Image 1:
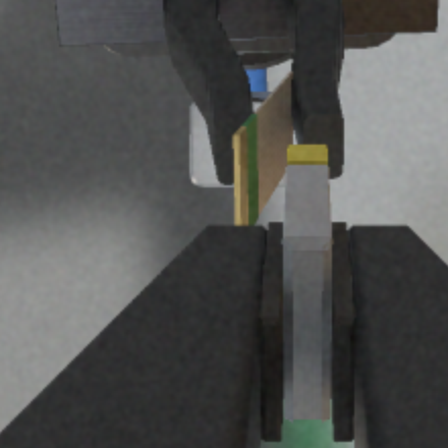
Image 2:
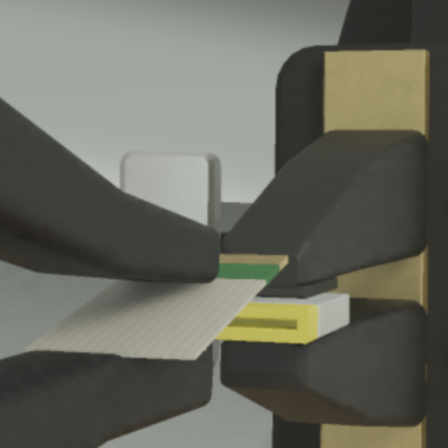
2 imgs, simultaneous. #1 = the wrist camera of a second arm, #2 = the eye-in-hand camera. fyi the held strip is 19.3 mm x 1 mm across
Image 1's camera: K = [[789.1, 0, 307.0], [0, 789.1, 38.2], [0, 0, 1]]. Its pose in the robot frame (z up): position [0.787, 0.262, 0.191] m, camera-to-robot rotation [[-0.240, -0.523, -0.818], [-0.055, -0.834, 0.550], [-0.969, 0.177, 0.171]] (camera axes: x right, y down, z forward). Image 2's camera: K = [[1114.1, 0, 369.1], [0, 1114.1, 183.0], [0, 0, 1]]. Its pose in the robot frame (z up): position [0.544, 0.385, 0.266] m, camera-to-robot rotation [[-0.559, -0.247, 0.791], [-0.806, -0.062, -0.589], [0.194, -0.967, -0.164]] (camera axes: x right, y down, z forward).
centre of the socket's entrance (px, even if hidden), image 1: (307, 223)
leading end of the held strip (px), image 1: (237, 192)
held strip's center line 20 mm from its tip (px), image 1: (271, 145)
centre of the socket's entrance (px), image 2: (234, 322)
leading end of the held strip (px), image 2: (219, 257)
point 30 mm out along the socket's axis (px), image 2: (147, 351)
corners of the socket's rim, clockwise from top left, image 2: (174, 315), (295, 320), (295, 330), (174, 324)
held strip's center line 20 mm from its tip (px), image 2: (163, 306)
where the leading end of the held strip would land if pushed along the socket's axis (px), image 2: (263, 250)
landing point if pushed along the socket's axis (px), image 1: (226, 252)
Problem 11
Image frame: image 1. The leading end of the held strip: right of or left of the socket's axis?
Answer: left
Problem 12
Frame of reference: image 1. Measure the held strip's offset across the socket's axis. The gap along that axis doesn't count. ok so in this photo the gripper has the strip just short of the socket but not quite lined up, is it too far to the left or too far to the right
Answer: too far to the left
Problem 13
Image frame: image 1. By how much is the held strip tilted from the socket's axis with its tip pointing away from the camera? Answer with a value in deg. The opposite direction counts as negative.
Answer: -1
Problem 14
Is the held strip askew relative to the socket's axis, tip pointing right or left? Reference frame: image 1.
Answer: left
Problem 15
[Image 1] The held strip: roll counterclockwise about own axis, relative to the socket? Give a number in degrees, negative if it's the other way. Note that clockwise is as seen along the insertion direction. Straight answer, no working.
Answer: 0
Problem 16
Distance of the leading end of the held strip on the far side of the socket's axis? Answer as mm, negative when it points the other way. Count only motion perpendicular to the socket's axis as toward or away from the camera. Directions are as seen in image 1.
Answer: 5.7
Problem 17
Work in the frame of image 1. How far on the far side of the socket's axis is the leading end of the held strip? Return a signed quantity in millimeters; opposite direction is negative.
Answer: 5.7
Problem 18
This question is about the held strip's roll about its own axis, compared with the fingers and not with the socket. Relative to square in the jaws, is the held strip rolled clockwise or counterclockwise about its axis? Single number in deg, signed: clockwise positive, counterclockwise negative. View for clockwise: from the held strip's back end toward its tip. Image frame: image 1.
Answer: -1
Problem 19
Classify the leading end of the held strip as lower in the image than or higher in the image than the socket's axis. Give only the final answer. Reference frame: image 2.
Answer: higher
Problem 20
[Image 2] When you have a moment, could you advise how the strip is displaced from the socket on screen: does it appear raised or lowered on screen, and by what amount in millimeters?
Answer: Raised, 9.6 mm
